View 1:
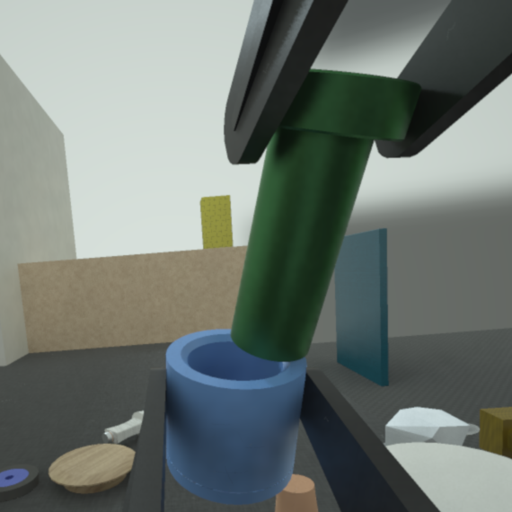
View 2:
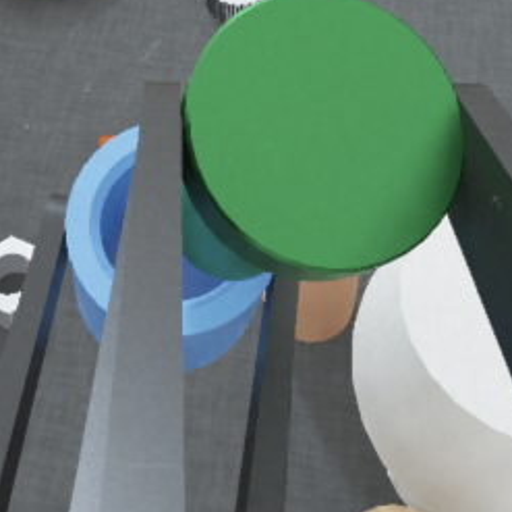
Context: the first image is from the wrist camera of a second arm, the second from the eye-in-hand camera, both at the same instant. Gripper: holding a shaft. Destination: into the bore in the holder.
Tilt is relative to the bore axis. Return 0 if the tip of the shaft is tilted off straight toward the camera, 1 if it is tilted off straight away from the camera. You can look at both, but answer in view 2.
1
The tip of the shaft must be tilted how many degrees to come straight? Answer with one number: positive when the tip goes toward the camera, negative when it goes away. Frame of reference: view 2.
+8°
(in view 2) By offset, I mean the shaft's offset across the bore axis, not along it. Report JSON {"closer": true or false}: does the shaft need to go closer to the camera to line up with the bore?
{"closer": true}
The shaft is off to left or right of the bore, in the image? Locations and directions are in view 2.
Right
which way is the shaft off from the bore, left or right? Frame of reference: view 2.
right
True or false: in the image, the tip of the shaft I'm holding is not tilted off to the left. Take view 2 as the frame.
False
